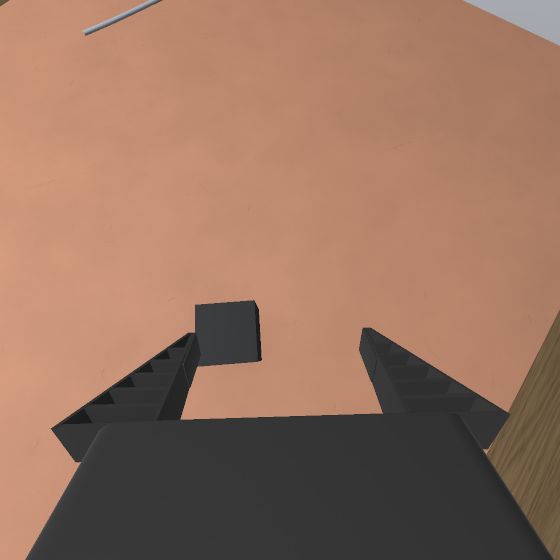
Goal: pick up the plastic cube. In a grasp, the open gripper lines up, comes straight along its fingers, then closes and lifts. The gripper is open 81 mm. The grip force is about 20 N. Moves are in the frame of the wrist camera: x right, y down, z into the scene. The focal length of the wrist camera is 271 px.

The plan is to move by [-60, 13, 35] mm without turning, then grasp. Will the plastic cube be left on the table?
Yes
